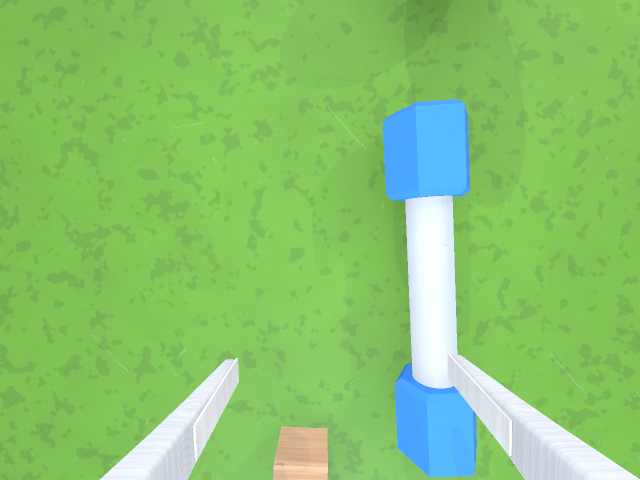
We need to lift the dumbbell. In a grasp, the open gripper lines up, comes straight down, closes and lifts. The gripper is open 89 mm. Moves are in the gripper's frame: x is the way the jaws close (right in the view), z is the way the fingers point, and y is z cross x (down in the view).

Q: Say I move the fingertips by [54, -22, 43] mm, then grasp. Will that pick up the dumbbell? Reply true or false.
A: true
